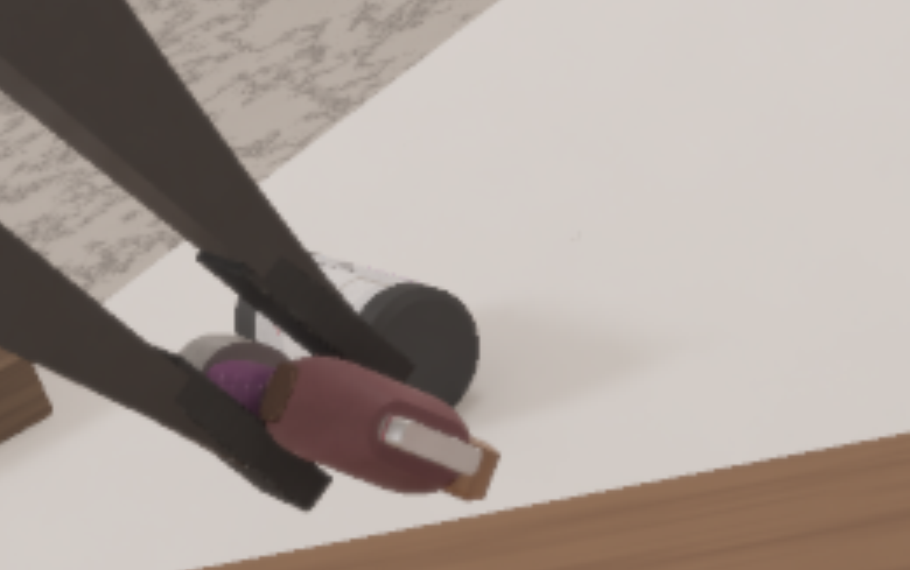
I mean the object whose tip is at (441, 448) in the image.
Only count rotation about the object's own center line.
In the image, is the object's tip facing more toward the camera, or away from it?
toward

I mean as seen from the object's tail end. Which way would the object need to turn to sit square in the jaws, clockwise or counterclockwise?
counterclockwise
